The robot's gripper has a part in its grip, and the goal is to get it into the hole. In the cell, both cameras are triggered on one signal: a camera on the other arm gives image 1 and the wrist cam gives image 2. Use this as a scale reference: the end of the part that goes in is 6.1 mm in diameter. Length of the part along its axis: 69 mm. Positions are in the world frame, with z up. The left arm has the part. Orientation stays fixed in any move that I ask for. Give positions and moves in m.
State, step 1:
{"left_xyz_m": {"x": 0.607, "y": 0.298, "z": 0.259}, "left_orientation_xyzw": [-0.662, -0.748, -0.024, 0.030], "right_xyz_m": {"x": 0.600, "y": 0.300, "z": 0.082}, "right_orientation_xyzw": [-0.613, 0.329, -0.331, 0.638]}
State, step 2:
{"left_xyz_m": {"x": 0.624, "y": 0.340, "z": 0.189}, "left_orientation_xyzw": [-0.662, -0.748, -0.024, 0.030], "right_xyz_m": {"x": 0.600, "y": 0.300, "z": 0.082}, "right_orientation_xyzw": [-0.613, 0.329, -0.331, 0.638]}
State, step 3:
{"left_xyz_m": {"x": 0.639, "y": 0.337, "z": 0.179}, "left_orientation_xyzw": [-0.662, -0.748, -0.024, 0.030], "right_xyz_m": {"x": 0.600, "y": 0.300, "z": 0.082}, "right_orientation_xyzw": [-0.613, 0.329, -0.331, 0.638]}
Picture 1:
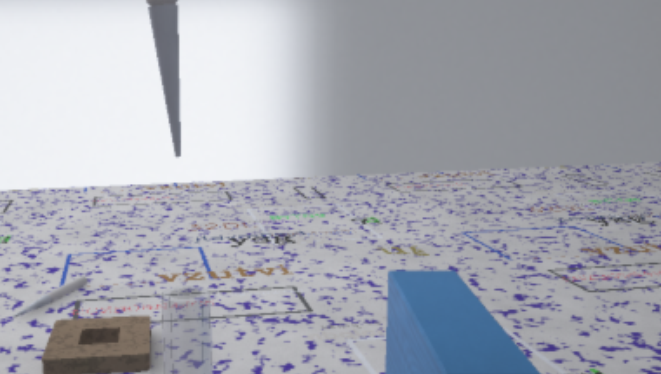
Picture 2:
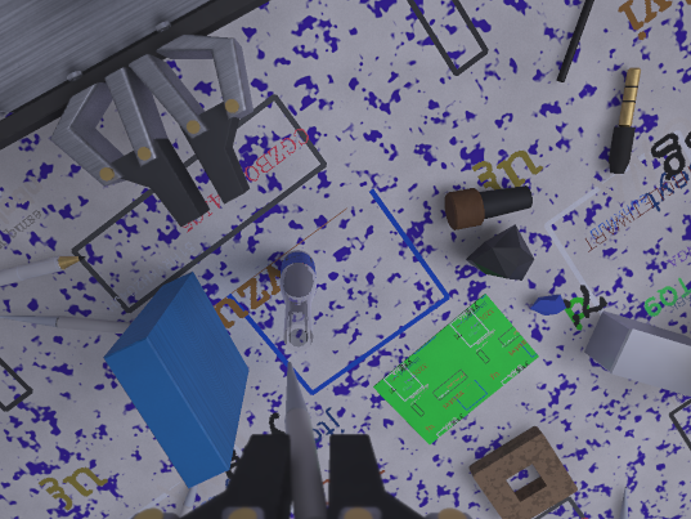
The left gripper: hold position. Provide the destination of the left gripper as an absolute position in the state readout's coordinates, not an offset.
{"x": 0.639, "y": 0.337, "z": 0.179}
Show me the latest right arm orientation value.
[-0.613, 0.329, -0.331, 0.638]
